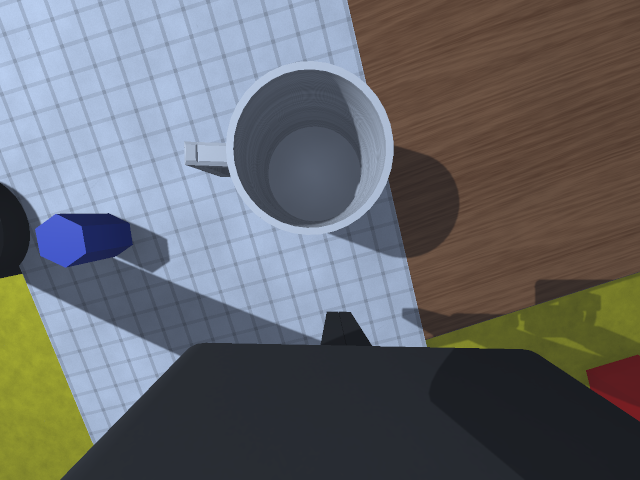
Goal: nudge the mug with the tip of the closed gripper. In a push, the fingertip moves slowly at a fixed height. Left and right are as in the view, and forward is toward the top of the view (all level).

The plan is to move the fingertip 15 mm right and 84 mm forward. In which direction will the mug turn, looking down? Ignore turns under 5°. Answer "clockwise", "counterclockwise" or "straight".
counterclockwise

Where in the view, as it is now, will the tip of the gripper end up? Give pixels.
(369, 162)

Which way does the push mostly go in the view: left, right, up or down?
up

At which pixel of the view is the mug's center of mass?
(304, 168)

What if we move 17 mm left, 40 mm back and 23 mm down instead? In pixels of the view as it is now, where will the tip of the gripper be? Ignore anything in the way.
(309, 360)

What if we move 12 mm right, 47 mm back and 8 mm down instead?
(357, 386)
